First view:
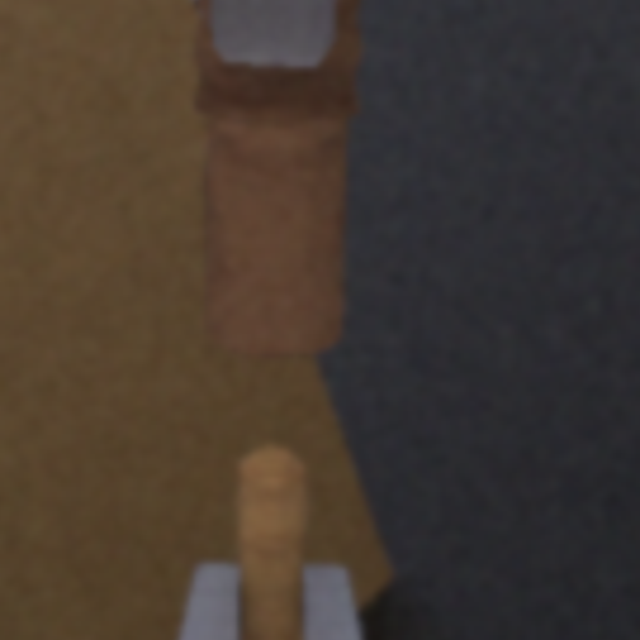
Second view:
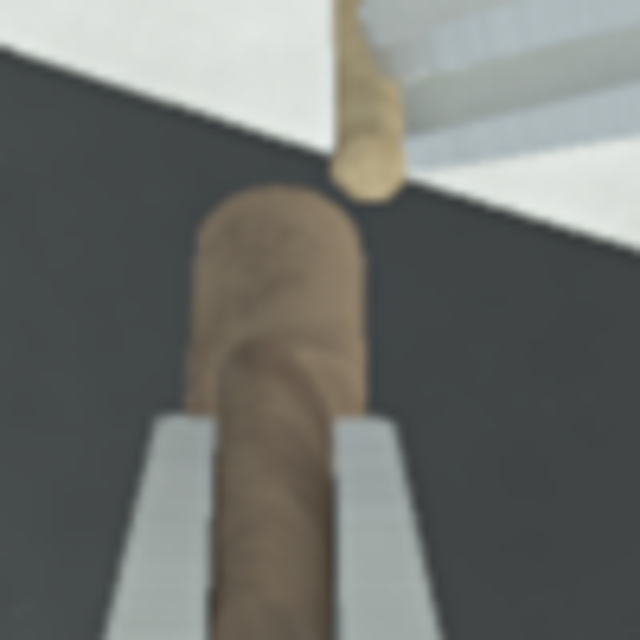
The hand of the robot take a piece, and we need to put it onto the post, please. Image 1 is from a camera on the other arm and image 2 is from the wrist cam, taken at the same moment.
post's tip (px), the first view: [272, 455]
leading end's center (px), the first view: [273, 333]
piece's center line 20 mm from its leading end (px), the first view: [276, 117]
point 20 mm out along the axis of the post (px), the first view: [274, 239]
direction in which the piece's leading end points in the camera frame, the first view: [-0.04, 0.98, 0.19]
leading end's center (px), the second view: [278, 252]
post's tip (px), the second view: [369, 176]
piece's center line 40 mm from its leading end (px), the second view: [274, 609]
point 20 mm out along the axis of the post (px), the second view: [376, 325]
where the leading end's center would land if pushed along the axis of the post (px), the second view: [279, 190]
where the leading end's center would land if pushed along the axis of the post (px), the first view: [272, 421]
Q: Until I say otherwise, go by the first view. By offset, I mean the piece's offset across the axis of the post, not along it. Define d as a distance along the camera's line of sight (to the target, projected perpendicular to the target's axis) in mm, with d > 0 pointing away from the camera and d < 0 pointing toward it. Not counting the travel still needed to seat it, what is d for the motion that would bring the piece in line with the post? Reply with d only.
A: -7.3
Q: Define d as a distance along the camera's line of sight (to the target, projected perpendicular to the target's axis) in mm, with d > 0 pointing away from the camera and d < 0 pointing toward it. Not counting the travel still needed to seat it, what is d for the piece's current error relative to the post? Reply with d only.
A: 7.3
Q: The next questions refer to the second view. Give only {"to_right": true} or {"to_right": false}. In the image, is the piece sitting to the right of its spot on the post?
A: {"to_right": false}
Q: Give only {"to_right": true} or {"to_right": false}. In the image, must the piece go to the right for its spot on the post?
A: {"to_right": true}
